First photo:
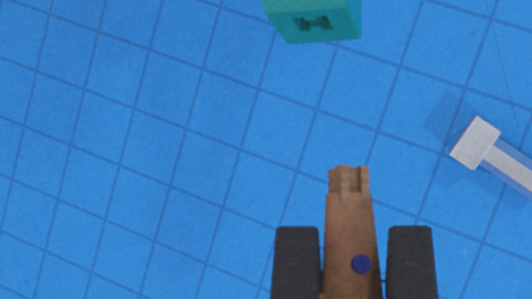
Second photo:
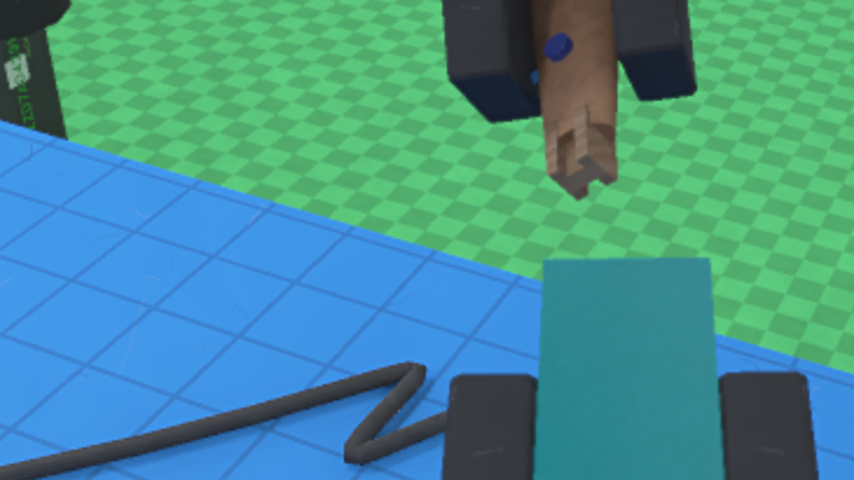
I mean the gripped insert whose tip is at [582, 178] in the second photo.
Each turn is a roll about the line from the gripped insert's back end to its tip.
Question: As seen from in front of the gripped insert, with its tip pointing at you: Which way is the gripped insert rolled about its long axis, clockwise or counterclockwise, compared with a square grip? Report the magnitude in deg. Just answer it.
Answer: Counterclockwise, 26°
